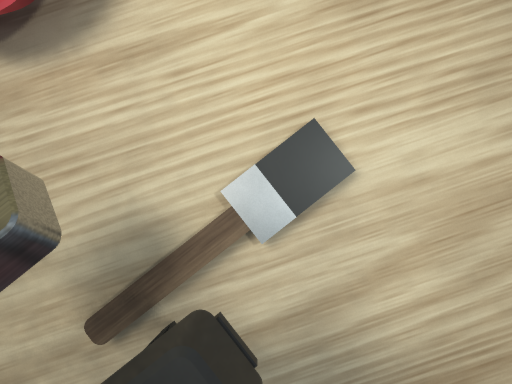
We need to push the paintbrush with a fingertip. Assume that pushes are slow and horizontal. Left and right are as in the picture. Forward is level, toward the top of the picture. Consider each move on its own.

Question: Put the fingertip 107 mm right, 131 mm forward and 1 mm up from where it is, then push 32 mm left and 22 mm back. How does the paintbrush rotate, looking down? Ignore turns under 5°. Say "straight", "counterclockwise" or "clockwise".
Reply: straight

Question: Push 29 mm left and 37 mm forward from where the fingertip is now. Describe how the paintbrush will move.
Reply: It slides, and turns clockwise by about 15° (seen from above).

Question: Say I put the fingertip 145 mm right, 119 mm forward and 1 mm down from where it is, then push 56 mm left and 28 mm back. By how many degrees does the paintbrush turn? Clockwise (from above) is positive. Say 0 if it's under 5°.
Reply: 0

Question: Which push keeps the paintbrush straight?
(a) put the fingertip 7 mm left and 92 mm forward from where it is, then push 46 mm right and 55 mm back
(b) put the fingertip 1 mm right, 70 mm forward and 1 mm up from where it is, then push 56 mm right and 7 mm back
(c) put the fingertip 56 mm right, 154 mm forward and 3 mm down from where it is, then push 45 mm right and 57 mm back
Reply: (b)
